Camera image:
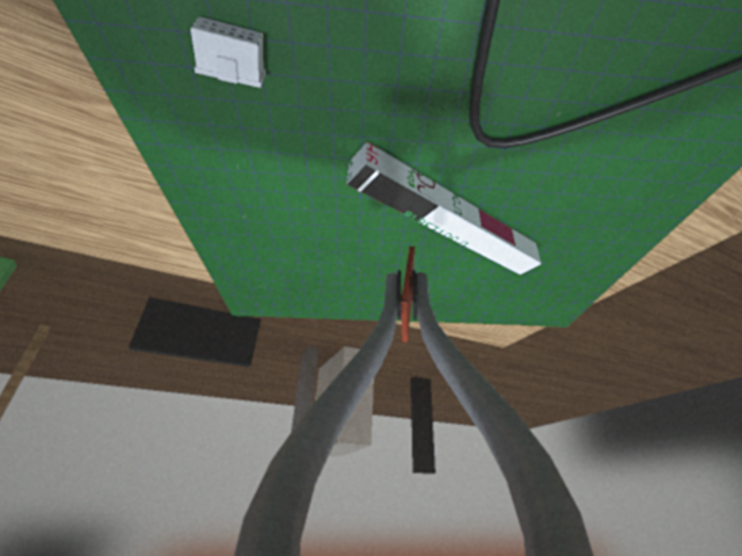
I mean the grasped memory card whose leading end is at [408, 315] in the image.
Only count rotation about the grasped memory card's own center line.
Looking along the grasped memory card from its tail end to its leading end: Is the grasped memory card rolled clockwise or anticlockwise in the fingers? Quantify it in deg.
8° clockwise

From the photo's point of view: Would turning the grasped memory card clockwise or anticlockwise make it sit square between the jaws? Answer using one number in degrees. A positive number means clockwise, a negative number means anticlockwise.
-8

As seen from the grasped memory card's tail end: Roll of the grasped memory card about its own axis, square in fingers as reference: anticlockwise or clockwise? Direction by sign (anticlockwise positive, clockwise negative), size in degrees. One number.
-8

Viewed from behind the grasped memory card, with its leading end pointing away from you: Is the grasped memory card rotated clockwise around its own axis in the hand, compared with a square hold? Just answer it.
yes
